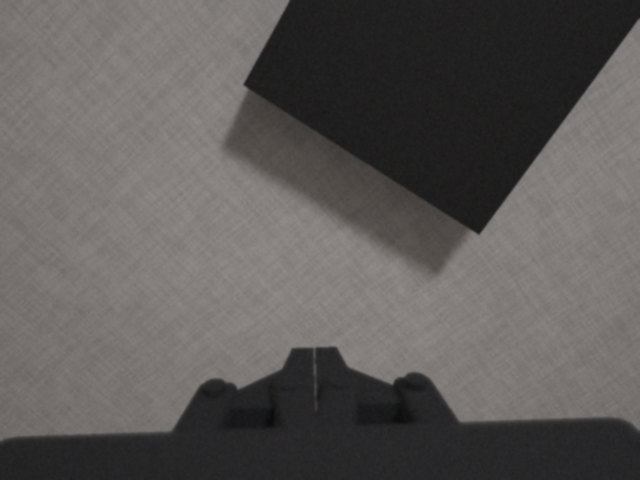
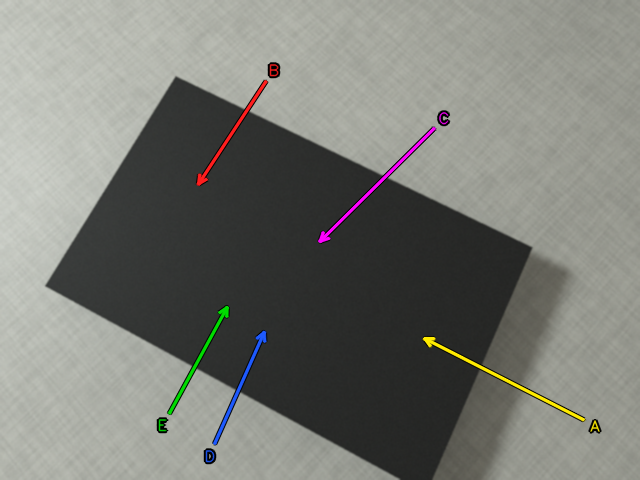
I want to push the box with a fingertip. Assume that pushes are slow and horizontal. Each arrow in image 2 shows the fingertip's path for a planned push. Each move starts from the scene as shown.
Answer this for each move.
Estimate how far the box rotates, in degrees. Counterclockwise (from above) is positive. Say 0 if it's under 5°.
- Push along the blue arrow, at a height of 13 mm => 0
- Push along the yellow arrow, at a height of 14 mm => 0
